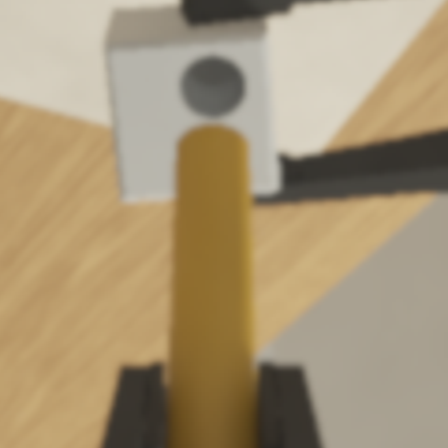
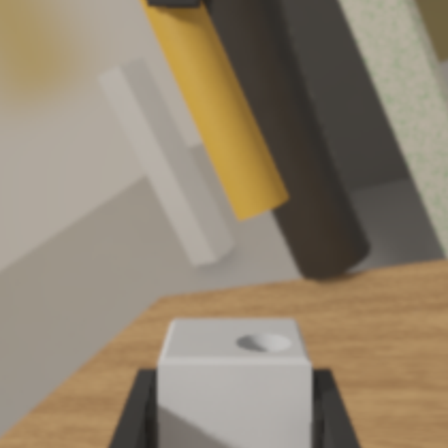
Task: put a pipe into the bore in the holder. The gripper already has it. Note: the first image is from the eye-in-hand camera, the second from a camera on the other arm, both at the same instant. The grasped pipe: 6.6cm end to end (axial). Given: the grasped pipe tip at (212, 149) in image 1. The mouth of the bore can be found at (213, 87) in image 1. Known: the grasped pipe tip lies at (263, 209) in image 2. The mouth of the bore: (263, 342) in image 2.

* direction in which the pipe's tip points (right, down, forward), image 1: [0.00, -0.70, 0.71]
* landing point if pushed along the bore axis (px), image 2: (262, 342)
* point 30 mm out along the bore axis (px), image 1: (212, 143)
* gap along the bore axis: 32.3 mm
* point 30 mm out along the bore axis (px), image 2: (263, 219)
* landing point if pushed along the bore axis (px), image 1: (212, 87)
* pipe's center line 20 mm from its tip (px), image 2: (228, 131)
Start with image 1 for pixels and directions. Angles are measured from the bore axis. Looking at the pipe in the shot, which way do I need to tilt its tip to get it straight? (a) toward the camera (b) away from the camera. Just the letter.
b
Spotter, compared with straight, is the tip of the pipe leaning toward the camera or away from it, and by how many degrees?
Toward the camera, 24.1°
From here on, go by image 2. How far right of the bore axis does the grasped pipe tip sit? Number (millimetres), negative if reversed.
-0.1
